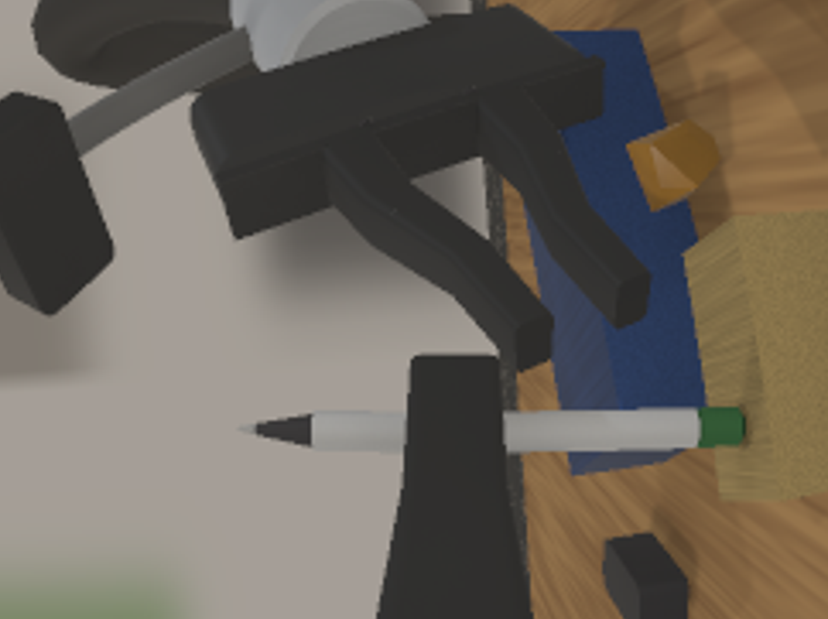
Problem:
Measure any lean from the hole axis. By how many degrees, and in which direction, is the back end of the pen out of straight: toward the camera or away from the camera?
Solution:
6°, away from the camera

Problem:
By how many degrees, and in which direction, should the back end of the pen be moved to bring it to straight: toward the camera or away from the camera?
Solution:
6°, toward the camera

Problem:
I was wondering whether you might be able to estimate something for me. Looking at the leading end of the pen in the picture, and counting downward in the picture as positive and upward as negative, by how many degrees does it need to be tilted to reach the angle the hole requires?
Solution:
-7°

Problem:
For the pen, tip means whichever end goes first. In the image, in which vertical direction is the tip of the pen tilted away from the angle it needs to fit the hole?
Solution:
Down

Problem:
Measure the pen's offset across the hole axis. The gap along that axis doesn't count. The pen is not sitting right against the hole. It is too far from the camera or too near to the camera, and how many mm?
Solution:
Too near to the camera, by 2.5 mm.
